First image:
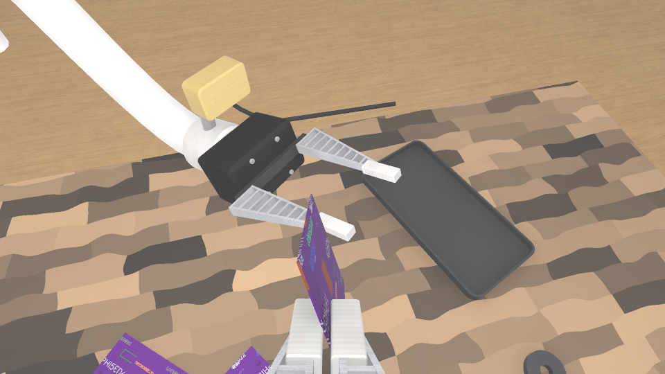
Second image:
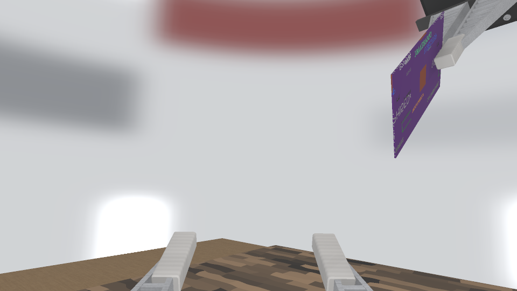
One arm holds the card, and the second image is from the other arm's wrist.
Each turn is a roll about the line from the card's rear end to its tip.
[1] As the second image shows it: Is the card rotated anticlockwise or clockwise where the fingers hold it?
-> clockwise

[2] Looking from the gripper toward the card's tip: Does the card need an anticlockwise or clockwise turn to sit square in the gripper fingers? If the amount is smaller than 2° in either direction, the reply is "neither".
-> clockwise

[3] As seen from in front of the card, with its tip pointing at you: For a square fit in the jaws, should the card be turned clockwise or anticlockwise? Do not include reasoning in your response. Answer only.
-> anticlockwise
